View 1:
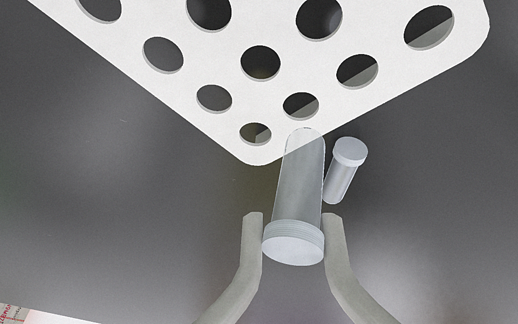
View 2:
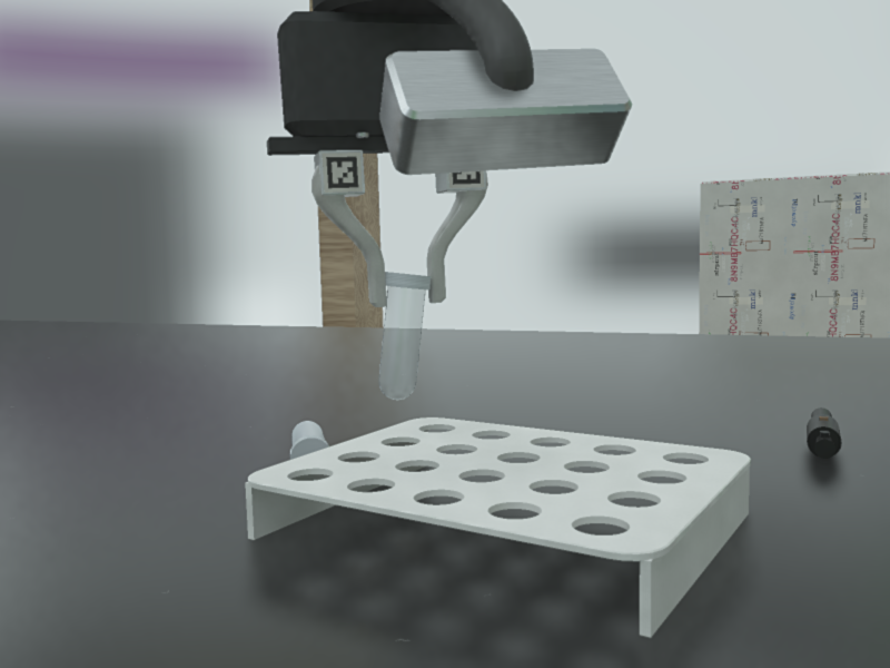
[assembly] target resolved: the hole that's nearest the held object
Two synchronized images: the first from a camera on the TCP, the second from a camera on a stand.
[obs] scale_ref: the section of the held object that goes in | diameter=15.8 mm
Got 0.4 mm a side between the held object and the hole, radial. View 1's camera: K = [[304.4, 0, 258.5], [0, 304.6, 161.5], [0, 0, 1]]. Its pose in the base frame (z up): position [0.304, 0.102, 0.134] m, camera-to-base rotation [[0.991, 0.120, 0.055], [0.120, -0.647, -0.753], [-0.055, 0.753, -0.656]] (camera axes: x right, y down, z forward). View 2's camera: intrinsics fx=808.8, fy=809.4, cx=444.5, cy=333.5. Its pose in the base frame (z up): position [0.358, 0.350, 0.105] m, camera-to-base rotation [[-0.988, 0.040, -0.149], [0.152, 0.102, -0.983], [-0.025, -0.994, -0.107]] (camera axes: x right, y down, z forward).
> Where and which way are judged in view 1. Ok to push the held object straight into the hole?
Not yet. Tilt the held object's back end 7.6° right, pivoting on its tip. Move the held object 2 mm left and 1 mm farther from the camera. Then guide it straight in.
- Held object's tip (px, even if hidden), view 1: (306, 133)
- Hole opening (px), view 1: (300, 107)
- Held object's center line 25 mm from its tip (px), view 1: (300, 181)
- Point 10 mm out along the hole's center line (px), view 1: (301, 121)
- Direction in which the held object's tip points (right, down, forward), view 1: [0.19, -0.74, 0.64]
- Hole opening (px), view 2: (400, 441)
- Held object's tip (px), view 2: (395, 399)
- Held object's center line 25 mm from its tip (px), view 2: (401, 340)
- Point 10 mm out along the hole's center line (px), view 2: (399, 418)
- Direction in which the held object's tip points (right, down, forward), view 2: [-0.10, 0.99, 0.06]
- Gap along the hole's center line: 18 mm
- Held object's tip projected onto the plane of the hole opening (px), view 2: (397, 442)
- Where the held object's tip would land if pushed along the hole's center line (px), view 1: (304, 105)
